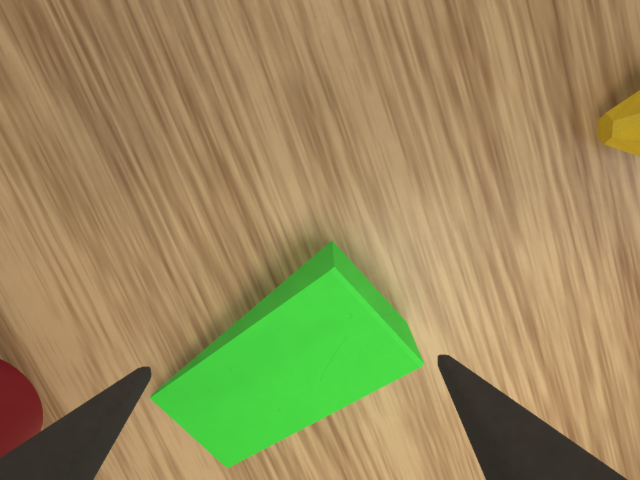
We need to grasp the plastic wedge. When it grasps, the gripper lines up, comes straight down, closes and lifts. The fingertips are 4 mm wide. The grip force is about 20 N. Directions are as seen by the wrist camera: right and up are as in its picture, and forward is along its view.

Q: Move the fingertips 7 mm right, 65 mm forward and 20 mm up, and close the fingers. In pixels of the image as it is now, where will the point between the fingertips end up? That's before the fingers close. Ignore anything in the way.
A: (321, 273)

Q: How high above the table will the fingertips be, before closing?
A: 12 mm

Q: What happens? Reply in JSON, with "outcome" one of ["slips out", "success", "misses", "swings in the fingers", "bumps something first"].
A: {"outcome": "slips out"}

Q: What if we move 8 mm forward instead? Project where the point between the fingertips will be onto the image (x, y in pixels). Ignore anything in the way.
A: (295, 358)

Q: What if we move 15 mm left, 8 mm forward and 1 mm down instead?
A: (242, 363)

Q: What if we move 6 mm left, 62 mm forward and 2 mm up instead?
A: (287, 320)

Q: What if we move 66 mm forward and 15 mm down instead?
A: (302, 360)

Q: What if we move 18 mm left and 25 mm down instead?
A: (226, 460)

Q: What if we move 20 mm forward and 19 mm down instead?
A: (297, 412)

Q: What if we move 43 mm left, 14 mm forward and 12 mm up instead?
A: (148, 313)
